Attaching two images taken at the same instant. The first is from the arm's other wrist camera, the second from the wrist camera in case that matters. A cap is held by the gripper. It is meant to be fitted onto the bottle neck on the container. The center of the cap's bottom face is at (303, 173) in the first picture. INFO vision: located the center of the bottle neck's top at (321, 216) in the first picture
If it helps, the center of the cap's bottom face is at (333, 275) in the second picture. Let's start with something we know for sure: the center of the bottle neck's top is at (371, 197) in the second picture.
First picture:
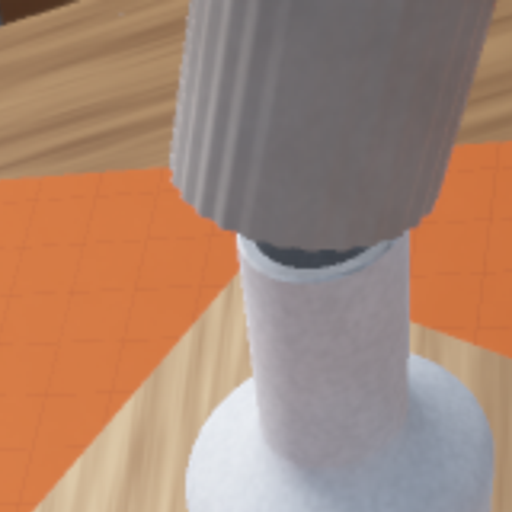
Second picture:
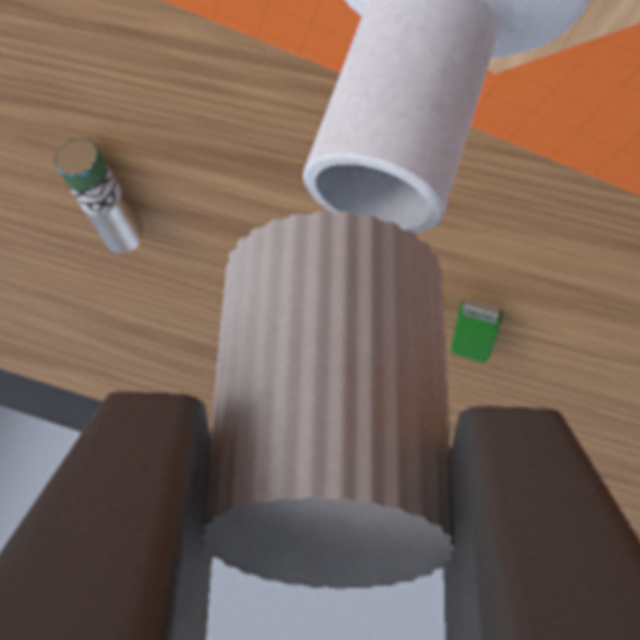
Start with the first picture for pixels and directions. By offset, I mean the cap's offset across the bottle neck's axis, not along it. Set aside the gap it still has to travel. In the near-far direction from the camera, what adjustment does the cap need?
Move it farther from the camera.

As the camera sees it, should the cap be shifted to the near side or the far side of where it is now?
the far side

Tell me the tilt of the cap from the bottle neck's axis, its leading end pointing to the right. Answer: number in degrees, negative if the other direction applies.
-15

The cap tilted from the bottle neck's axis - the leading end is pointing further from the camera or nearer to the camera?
nearer
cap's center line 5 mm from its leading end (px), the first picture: (320, 95)
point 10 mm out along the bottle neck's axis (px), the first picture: (314, 87)
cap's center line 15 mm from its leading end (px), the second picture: (329, 443)
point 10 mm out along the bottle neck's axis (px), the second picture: (335, 303)
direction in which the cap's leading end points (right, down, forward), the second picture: [0.07, -0.79, 0.62]
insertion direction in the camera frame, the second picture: [0.34, -0.83, 0.45]
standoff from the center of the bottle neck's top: 6 mm
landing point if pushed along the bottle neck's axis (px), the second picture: (355, 210)
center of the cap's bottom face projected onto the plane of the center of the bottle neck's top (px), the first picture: (308, 251)

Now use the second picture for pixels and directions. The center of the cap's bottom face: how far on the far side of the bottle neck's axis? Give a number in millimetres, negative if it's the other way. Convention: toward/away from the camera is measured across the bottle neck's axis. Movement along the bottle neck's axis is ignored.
3

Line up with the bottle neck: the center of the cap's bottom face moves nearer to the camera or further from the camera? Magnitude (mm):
3 mm nearer
